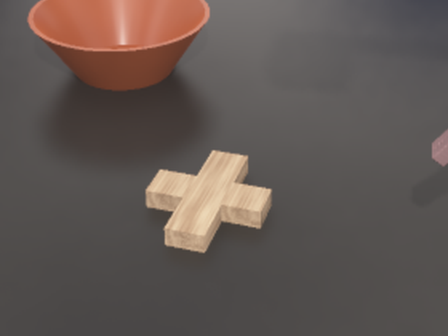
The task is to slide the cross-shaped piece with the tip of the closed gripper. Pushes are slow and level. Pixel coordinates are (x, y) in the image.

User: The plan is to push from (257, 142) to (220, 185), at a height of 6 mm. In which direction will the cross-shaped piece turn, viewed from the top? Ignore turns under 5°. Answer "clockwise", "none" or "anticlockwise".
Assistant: none
